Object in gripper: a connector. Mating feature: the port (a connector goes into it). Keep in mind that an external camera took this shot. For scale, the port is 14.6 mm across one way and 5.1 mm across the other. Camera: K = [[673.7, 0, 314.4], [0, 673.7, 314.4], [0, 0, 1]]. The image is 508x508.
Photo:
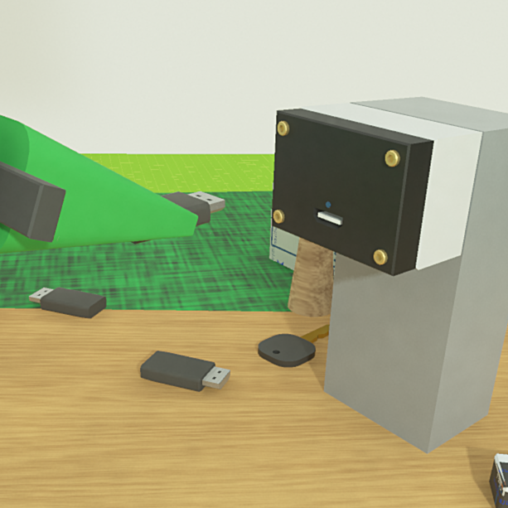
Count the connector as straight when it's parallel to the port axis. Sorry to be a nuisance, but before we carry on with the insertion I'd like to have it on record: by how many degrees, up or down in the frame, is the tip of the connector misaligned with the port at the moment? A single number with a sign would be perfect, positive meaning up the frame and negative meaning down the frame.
+4°
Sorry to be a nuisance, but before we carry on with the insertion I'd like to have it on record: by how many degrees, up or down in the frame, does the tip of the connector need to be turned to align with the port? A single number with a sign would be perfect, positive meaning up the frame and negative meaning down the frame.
-4°
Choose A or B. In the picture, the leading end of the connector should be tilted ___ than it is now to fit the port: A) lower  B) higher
A
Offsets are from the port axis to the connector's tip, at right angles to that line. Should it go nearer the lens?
Yes
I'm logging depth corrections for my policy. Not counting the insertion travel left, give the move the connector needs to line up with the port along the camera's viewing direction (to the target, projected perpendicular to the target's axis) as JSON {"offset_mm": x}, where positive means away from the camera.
{"offset_mm": -37.5}
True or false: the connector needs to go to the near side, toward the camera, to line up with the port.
True
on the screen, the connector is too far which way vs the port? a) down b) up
b
